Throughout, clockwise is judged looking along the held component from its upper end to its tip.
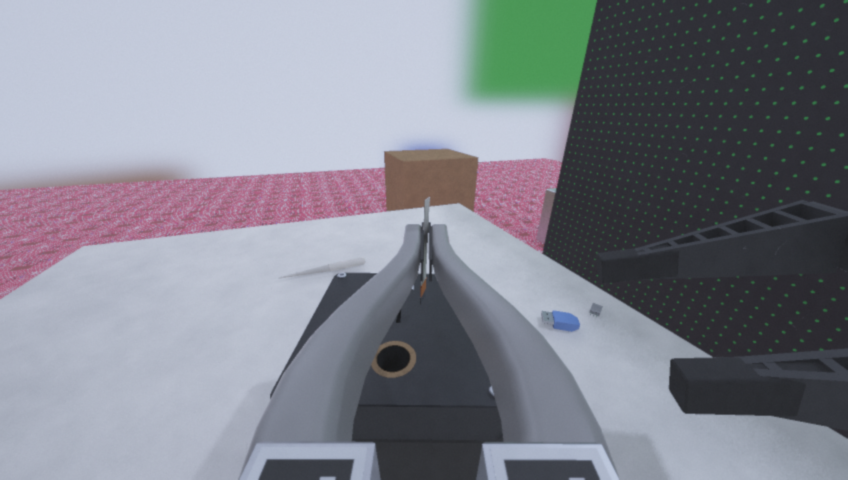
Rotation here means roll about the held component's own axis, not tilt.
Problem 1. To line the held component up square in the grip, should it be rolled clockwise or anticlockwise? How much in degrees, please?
anticlockwise, 14°
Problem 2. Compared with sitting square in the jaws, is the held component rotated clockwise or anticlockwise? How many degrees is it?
clockwise, 14°
